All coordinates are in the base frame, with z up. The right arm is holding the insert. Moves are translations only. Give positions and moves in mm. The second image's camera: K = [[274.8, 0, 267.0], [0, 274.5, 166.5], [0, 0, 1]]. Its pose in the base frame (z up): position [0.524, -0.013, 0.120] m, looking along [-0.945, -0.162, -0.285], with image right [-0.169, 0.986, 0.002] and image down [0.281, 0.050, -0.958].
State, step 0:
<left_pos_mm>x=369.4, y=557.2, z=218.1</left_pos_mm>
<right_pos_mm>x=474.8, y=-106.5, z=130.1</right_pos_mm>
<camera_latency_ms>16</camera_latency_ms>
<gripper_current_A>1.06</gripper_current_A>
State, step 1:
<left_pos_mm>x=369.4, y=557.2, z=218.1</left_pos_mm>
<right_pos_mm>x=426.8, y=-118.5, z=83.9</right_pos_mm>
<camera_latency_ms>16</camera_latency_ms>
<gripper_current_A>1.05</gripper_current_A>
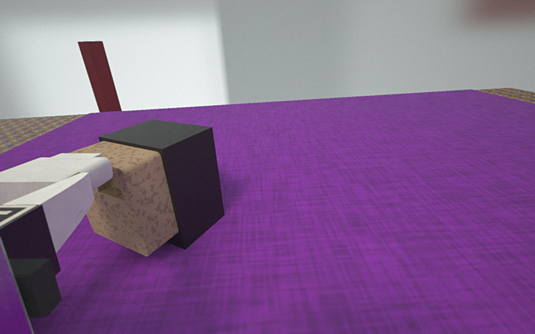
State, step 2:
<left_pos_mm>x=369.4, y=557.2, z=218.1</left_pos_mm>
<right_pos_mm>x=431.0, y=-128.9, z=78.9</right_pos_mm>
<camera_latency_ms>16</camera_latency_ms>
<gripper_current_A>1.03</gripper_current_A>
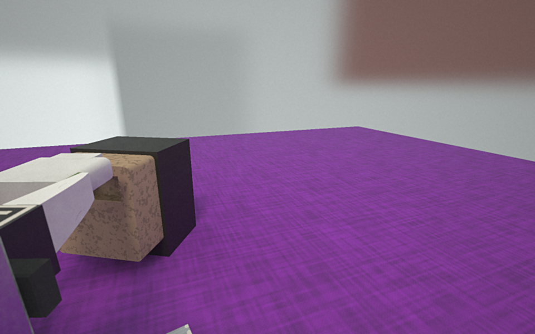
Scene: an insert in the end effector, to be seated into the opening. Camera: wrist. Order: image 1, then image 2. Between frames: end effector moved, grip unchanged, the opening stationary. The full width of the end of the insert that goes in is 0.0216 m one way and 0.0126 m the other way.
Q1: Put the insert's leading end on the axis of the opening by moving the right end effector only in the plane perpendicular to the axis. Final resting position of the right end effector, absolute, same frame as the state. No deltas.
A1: x=431.0, y=-128.8, z=61.9
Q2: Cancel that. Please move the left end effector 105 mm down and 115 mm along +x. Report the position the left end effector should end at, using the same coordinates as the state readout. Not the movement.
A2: x=484.4, y=557.2, z=113.1
